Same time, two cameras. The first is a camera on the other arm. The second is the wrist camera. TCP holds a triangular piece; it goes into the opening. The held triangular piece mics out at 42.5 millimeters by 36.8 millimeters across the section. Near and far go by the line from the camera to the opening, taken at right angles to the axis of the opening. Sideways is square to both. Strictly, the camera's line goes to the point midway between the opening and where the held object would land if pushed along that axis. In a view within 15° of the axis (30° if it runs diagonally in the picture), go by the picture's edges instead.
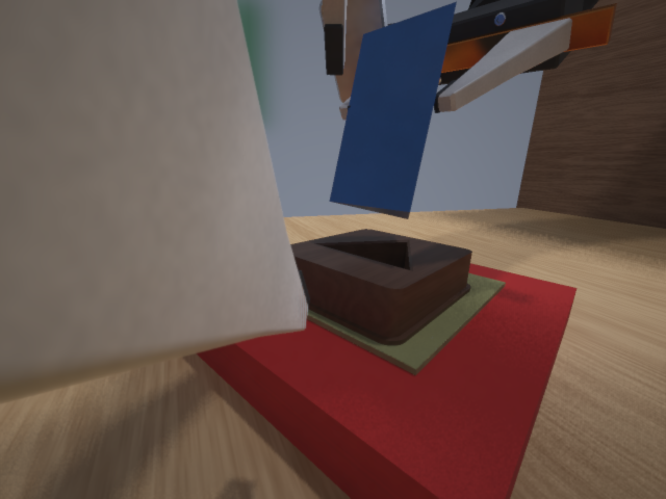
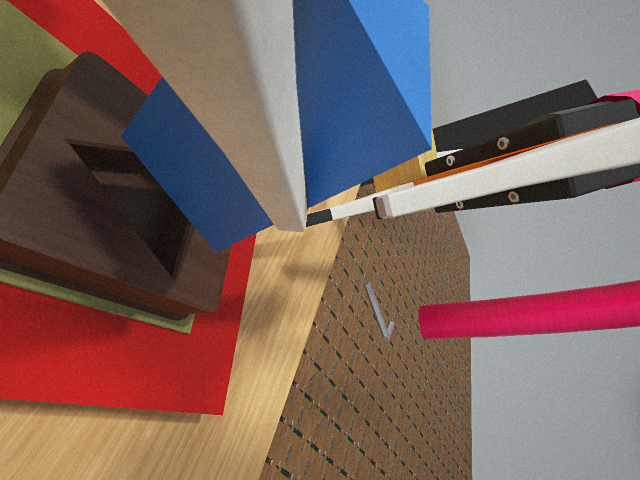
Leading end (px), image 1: (381, 211)
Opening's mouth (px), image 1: (377, 249)
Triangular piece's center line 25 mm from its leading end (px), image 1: (393, 155)
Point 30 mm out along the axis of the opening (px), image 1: (382, 184)
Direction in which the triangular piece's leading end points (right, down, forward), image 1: [-0.20, 0.98, 0.07]
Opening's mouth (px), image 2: (158, 194)
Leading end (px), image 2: (199, 179)
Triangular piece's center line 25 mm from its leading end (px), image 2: (240, 145)
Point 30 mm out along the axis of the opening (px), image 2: (219, 170)
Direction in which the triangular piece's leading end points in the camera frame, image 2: [-0.69, 0.26, 0.68]
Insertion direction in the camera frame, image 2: [-0.84, 0.17, 0.51]
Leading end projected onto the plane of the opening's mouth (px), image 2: (163, 192)
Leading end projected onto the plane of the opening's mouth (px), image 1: (378, 250)
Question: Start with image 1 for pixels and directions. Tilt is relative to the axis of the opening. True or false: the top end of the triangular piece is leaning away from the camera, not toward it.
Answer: True
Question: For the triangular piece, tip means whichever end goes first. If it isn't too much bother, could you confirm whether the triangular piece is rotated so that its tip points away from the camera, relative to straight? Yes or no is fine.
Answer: No
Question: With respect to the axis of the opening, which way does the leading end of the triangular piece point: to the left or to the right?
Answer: Left
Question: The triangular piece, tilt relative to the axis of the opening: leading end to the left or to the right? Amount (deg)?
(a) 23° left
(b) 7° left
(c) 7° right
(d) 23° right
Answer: b
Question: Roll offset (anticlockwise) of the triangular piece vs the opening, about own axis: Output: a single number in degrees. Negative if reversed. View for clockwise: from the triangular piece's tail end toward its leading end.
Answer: -3
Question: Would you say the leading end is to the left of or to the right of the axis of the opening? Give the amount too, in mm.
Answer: 0 mm
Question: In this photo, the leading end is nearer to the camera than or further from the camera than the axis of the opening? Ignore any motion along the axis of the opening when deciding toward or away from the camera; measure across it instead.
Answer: Nearer
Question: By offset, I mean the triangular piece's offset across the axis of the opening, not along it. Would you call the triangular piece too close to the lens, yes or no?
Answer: Yes
